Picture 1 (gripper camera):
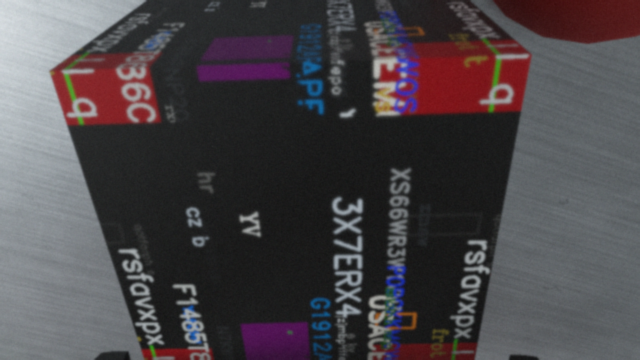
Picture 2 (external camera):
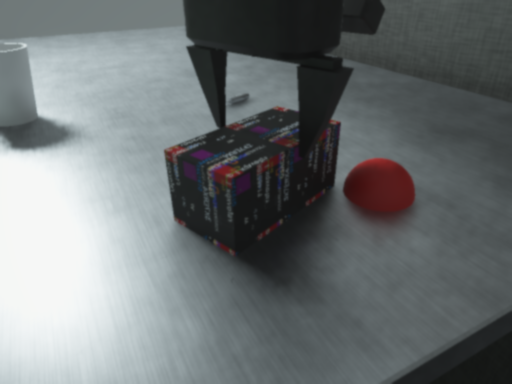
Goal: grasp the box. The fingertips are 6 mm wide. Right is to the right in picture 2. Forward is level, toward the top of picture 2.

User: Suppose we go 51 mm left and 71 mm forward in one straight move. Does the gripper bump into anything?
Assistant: Yes
